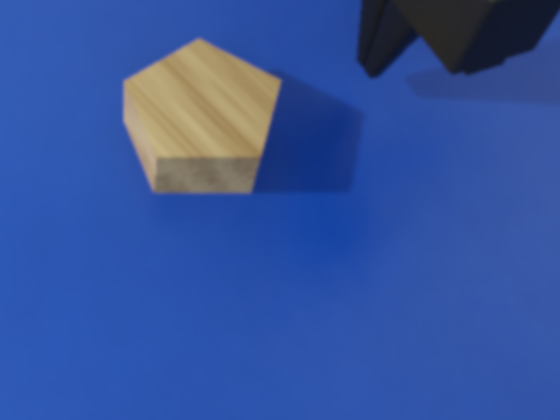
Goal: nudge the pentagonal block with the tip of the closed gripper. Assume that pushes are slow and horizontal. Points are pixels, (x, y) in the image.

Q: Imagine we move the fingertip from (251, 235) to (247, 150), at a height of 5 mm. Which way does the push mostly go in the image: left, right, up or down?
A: up

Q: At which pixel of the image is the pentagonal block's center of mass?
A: (201, 120)

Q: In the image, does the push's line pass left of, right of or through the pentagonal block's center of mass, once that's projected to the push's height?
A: Right of it

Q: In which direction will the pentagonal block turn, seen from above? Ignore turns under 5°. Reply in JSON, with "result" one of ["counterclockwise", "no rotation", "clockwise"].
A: {"result": "counterclockwise"}
